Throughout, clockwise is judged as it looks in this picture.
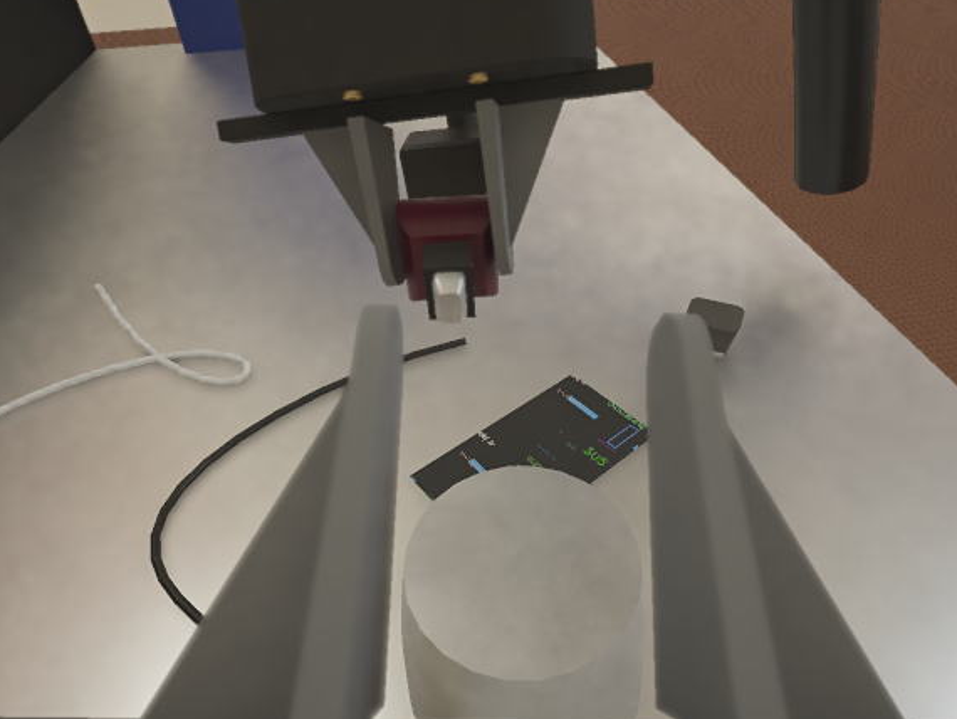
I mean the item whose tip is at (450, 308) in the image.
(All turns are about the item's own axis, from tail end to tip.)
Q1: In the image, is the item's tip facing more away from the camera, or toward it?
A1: toward
